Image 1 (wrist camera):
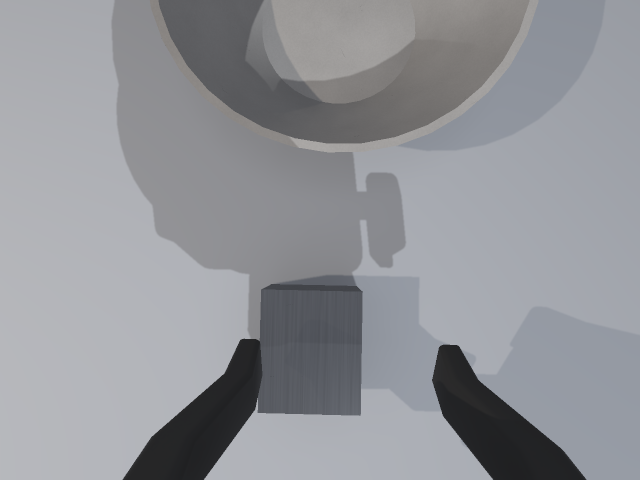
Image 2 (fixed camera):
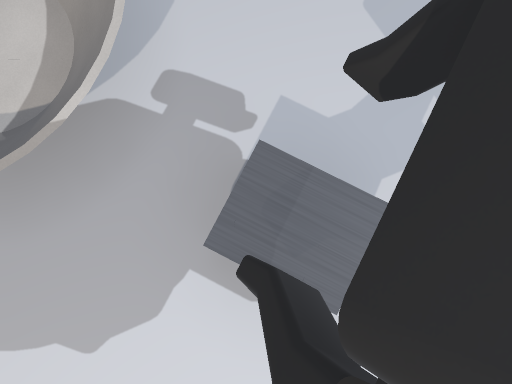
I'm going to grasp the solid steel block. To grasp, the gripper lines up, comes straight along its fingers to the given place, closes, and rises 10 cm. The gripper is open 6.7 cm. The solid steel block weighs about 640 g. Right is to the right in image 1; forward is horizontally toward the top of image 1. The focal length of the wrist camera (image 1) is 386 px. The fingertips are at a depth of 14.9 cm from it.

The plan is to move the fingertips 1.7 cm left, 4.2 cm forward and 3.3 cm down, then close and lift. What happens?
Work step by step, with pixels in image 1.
Open fingertips: (236, 251) and (377, 255)
Their height above the table: 2.2 cm
Way in: clear.
The fingers overlap it by 1.9 cm from their tips.
They only catch its edge, so the first finger pushes it aside.
Answer: A finger catches its edge, and pushes it aside.
